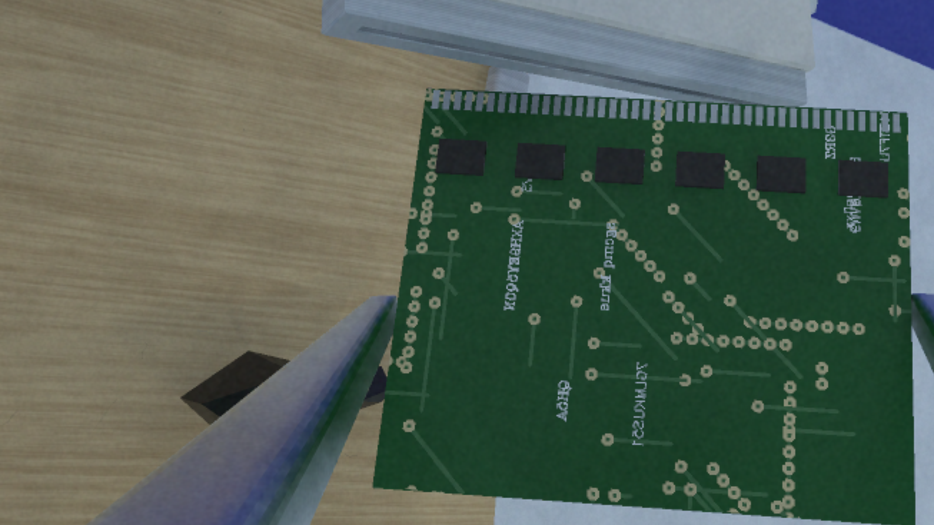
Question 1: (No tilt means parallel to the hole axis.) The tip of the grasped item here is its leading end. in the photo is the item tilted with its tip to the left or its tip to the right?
right
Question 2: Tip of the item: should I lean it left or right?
Left.
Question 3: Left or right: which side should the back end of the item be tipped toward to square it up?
Right
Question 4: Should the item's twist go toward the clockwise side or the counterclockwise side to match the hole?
clockwise
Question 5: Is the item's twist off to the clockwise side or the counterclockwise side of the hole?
counterclockwise
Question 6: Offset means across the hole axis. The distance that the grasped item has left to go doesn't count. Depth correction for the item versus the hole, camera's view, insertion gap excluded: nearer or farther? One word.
nearer
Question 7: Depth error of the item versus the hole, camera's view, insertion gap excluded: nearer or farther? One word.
farther
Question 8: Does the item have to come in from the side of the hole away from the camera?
Yes
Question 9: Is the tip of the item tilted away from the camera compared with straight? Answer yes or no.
yes
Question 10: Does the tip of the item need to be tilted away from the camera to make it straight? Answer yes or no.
no
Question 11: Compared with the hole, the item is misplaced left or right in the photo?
Right
